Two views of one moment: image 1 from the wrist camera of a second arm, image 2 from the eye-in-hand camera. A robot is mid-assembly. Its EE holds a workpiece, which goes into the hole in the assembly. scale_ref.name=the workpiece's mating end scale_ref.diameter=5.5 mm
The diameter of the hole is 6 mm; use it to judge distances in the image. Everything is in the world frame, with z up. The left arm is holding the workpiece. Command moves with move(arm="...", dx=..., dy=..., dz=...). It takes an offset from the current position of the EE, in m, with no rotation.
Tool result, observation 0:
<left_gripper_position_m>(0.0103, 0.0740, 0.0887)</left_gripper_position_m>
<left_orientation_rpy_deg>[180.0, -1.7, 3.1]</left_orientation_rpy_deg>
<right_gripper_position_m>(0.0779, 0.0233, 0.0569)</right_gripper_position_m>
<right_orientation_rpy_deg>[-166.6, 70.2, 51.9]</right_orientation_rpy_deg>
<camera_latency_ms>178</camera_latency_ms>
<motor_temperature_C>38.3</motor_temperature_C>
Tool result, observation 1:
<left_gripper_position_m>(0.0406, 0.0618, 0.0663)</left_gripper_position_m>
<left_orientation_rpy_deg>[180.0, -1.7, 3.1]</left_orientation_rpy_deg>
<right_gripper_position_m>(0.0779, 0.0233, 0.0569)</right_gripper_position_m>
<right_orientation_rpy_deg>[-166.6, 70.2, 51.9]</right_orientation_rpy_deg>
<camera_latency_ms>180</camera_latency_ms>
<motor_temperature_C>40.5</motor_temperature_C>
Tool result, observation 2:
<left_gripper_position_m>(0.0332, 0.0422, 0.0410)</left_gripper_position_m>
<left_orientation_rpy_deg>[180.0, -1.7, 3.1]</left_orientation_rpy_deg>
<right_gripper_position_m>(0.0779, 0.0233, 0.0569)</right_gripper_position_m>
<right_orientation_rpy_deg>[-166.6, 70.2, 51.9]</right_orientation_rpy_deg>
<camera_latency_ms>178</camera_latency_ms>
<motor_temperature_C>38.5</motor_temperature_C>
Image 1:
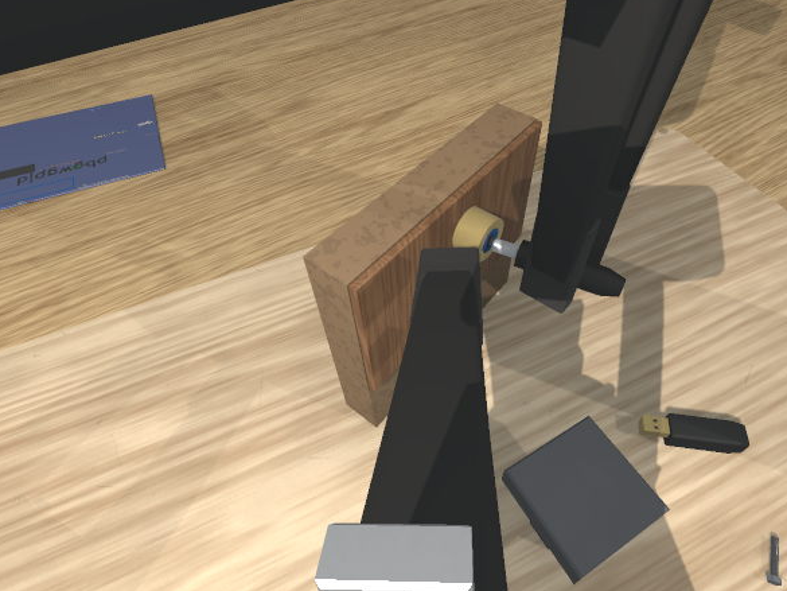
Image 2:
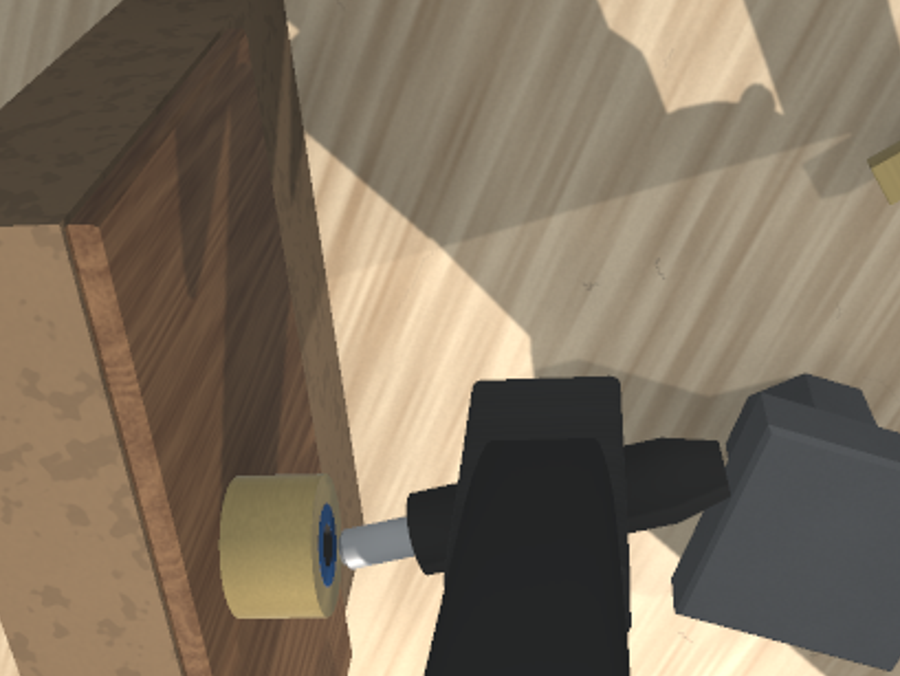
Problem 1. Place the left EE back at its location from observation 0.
move(arm="left", dx=-0.0229, dy=0.0318, dz=0.0477)
